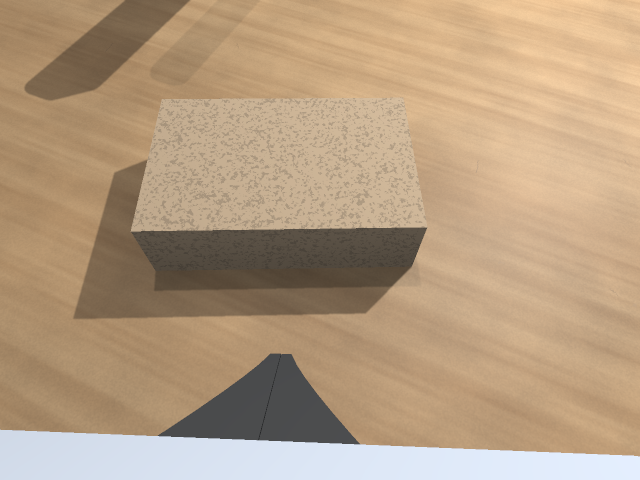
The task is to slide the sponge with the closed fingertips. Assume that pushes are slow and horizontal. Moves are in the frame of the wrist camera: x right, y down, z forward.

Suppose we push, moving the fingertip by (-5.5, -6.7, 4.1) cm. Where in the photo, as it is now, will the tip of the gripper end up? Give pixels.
(161, 188)

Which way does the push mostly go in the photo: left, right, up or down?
up

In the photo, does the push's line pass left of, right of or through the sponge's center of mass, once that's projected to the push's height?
Left of it

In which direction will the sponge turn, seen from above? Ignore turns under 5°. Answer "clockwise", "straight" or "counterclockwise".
clockwise

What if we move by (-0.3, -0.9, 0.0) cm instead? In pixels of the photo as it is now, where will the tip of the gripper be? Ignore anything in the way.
(271, 343)

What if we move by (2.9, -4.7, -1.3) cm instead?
(369, 233)

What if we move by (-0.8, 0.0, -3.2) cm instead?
(240, 407)

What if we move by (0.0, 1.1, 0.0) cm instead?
(280, 404)
